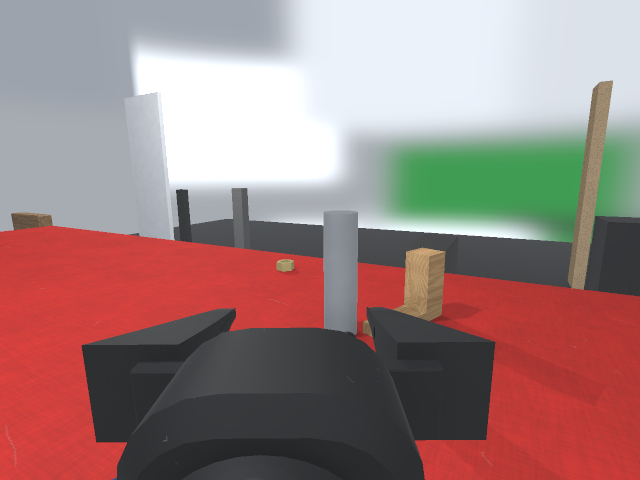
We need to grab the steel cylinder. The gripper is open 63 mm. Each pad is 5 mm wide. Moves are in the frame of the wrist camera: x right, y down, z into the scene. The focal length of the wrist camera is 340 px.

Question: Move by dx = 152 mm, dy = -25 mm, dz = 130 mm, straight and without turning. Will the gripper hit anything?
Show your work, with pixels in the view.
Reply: Path of the gripper's tip: (301, 311) to (485, 250)
Height above the table: 88 mm to 87 mm
Nothing is in the way.
Answer: No.
